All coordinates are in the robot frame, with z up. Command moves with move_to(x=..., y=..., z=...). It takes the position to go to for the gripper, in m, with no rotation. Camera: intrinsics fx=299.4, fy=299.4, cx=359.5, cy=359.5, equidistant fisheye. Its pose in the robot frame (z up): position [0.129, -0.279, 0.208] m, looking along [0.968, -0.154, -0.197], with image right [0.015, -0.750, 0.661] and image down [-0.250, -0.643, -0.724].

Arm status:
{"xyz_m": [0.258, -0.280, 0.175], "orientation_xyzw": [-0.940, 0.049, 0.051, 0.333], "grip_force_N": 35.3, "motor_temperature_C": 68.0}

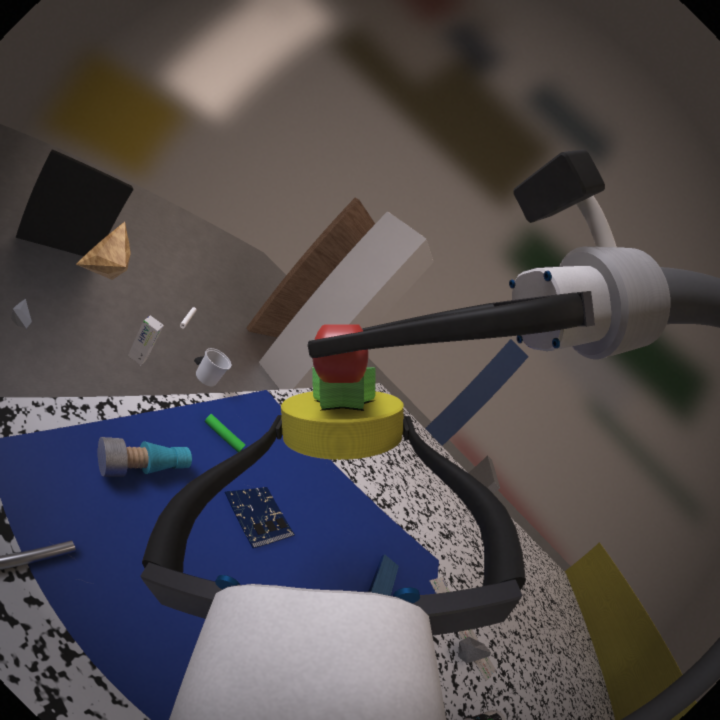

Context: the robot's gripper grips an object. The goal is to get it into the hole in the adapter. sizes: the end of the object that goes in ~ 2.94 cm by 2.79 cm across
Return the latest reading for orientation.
[-0.940, 0.049, 0.051, 0.333]
